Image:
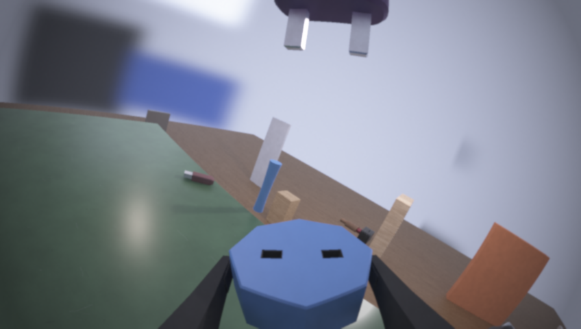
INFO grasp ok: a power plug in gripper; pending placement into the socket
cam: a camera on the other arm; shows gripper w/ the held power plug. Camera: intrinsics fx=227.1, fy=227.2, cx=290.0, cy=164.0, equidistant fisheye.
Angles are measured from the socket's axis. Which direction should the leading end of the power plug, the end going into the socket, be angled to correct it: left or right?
right
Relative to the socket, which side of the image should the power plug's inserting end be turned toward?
Right
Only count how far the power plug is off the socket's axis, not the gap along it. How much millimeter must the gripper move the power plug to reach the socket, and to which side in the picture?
5.7 mm to the left
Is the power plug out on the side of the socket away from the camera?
Yes
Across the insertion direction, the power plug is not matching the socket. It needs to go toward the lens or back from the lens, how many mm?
Toward the lens, 8.2 mm.
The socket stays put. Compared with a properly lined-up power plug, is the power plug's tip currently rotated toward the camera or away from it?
The tip is rotated 2° toward the camera.
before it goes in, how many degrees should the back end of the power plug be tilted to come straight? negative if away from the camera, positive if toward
+2°
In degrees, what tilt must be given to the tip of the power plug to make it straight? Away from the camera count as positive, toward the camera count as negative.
+2°
